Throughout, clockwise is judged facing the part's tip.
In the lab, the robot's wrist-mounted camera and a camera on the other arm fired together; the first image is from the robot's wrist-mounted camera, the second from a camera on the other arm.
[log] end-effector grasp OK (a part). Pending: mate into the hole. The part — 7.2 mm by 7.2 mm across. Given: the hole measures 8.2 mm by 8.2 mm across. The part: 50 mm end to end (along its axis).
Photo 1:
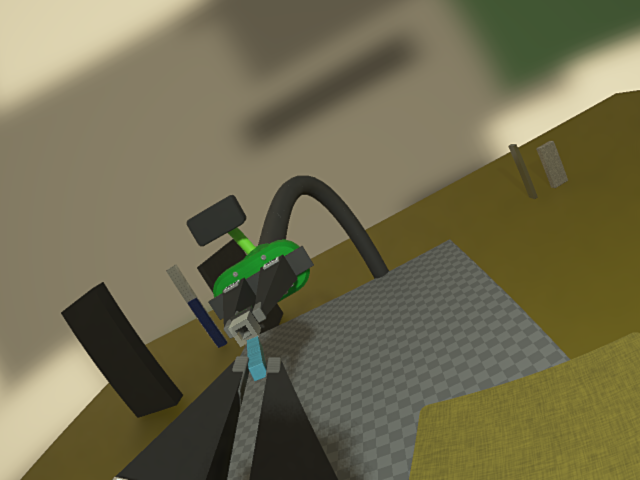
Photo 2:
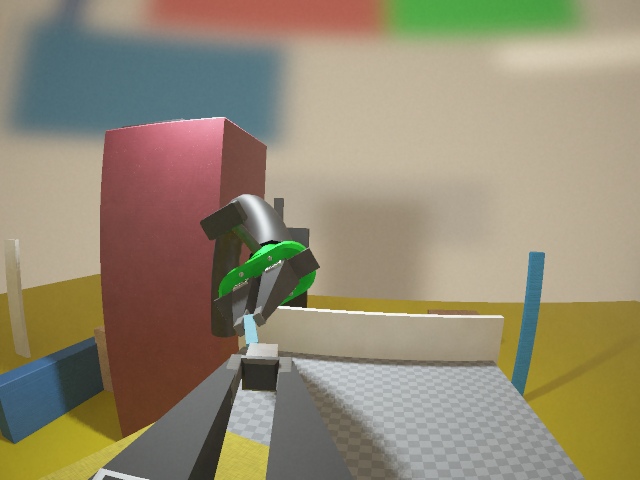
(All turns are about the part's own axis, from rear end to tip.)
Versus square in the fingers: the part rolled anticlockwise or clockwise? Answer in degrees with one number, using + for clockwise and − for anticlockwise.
22
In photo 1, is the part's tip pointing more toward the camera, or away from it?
Away
